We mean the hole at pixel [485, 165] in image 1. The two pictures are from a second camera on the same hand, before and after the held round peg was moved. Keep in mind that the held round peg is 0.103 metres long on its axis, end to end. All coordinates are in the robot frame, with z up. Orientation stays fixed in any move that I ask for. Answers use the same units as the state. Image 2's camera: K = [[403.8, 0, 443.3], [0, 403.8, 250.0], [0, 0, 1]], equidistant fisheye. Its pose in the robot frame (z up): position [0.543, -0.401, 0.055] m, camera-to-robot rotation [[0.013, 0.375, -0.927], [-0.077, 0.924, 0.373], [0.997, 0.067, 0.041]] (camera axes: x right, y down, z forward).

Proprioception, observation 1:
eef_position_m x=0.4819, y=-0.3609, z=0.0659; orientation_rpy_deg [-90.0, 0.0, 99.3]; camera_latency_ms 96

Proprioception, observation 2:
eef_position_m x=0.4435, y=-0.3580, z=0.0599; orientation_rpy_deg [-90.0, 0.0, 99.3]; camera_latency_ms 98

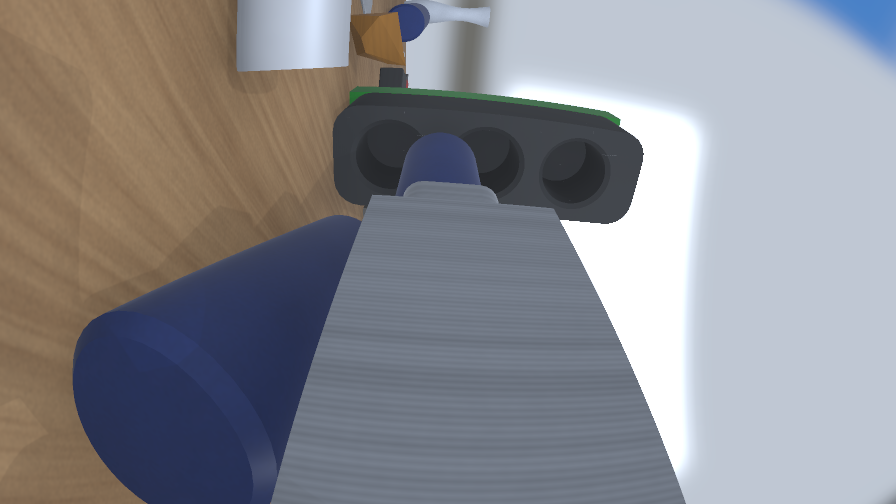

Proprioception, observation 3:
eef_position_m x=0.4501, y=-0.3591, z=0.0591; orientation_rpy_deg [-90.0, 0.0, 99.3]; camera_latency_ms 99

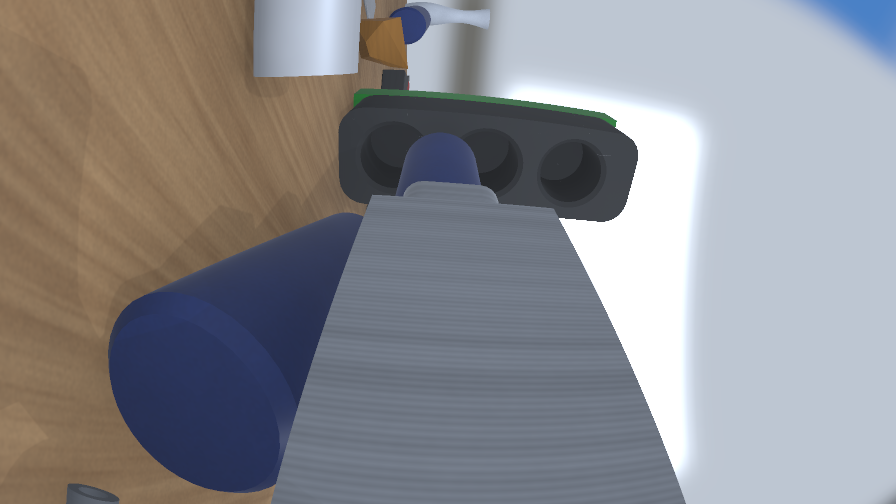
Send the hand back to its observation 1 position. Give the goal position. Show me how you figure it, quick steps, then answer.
Now at x=0.4501, y=-0.3591, z=0.0591
Move by x=0.0318, y=-0.0018, z=0.0068
x: 0.4501 + 0.0318 = 0.4819
y: -0.3591 - 0.0018 = -0.3609
z: 0.0591 + 0.0068 = 0.0659
=> x=0.4819, y=-0.3609, z=0.0659
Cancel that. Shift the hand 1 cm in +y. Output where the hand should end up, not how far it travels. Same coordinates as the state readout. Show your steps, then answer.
Now at x=0.4501, y=-0.3591, z=0.0591
Move by x=0.0000, y=0.0100, z=0.0000
x: 0.4501 + 0.0000 = 0.4501
y: -0.3591 + 0.0100 = -0.3491
z: 0.0591 + 0.0000 = 0.0591
=> x=0.4501, y=-0.3491, z=0.0591
